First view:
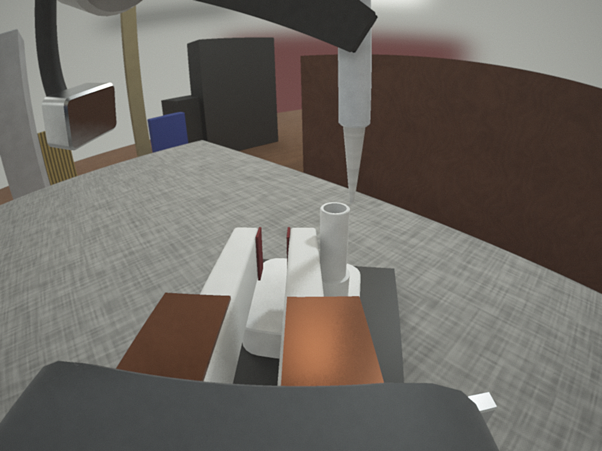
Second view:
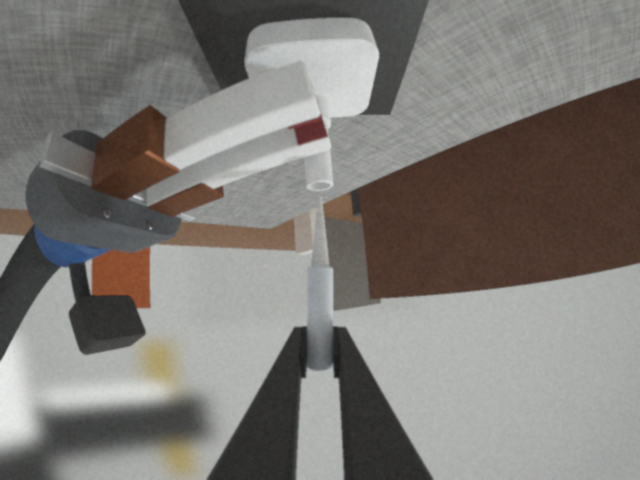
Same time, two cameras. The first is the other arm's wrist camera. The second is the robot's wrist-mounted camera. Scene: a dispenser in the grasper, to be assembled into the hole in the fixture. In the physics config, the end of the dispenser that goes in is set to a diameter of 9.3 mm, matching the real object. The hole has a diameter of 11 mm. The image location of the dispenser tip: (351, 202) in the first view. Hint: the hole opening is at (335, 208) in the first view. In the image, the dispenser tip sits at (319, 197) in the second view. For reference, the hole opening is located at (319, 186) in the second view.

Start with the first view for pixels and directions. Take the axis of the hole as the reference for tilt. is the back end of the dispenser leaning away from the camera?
no

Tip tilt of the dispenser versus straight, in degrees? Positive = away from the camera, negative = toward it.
+4°
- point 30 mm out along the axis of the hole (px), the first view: (336, 145)
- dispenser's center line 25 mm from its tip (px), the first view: (353, 151)
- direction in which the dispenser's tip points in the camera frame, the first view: [0.04, 0.84, 0.54]
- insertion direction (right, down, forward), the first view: [0.03, 0.88, 0.48]
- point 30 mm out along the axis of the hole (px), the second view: (324, 244)
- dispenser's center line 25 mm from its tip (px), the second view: (319, 243)
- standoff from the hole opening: 3.2 mm
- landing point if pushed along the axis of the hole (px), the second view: (319, 191)
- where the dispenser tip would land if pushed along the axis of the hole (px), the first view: (351, 209)
